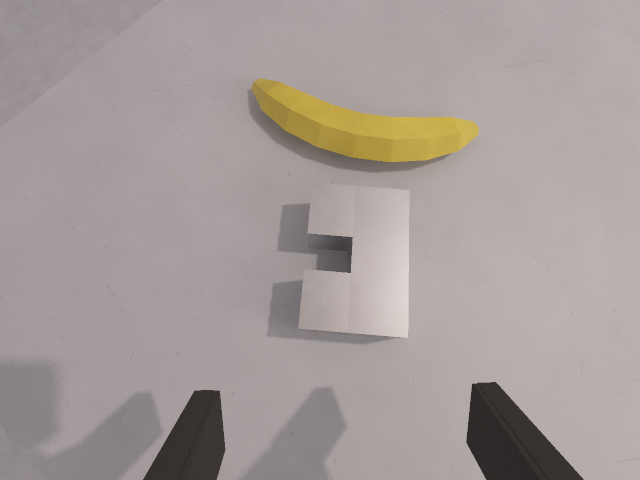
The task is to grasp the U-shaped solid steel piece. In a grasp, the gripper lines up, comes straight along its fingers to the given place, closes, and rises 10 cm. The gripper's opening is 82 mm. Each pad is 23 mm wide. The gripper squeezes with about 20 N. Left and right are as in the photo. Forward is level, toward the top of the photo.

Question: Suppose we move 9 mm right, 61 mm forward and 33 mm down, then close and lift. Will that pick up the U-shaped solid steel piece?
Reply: No
